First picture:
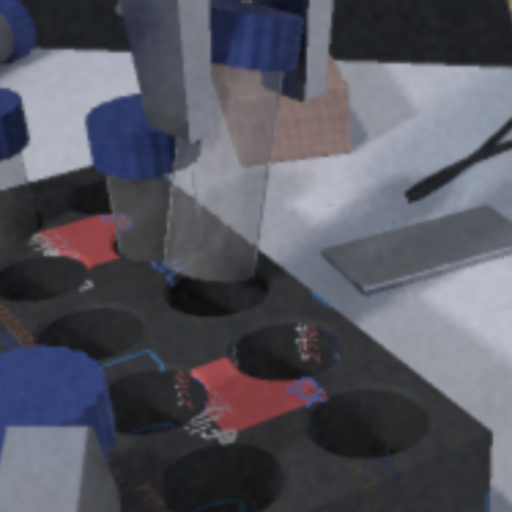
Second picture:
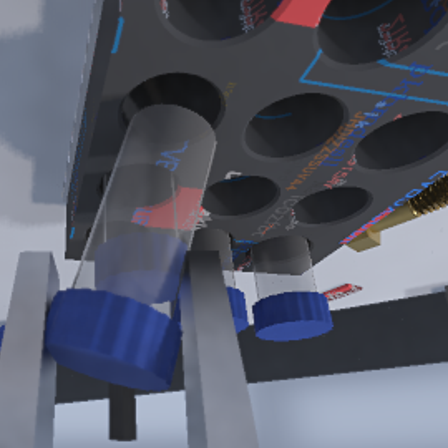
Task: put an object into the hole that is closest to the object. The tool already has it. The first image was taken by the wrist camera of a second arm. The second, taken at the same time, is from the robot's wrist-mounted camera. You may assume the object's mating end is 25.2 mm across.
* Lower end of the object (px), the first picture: [208, 269]
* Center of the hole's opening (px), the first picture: [217, 288]
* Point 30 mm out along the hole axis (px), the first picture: [205, 187]
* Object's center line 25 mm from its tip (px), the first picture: [220, 179]
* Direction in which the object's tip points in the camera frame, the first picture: [-0.16, 0.89, 0.43]
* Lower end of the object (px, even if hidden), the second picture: [172, 135]
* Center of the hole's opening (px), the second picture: [171, 114]
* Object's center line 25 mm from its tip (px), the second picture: [150, 207]
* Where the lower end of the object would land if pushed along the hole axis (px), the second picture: [171, 121]
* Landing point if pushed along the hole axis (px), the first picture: [210, 285]

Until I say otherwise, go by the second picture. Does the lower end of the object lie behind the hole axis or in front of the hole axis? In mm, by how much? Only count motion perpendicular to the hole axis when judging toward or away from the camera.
3 mm behind

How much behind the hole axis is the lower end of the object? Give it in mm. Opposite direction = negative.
3

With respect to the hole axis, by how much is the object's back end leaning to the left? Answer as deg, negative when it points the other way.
17

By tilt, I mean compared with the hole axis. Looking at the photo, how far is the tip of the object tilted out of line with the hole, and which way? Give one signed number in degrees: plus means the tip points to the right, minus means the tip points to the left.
17°

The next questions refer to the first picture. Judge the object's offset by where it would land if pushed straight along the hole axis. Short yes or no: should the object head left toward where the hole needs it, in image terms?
No
